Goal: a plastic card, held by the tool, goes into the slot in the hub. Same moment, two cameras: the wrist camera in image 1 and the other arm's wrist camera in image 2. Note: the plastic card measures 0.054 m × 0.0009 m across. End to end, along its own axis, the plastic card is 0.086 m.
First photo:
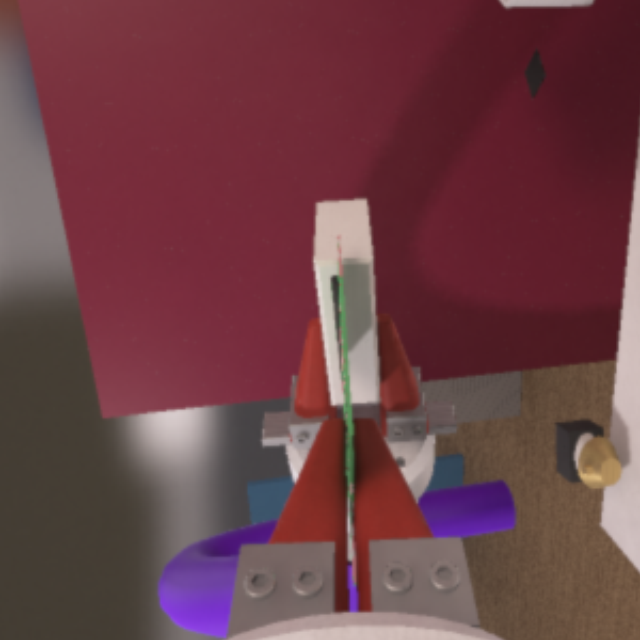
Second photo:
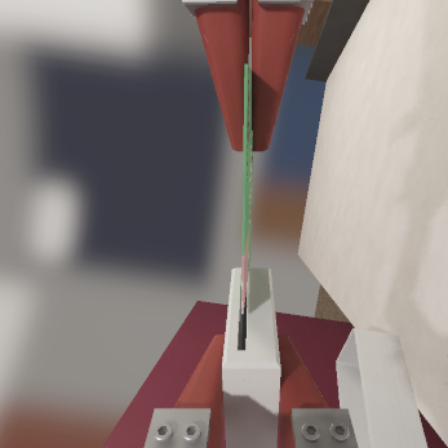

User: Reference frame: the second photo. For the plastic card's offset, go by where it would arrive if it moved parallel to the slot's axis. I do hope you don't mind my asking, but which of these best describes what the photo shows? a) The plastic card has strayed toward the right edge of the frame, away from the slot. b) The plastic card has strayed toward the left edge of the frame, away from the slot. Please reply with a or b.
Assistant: a

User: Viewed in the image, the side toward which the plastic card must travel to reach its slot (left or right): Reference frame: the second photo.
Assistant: Left

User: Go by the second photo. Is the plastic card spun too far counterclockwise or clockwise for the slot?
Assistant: Clockwise

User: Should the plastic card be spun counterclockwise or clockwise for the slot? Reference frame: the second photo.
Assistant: Counterclockwise

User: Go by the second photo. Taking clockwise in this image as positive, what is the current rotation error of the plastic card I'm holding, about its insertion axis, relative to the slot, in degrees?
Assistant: +3.0°

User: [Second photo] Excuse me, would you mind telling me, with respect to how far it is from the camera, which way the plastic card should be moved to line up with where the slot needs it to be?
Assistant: Nearer the camera

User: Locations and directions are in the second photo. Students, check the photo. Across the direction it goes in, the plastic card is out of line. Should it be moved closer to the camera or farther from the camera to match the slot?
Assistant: Closer

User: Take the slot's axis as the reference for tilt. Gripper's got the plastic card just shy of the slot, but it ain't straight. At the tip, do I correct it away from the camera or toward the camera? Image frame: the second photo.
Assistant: Away

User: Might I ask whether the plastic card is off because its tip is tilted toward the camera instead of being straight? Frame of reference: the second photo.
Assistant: Yes
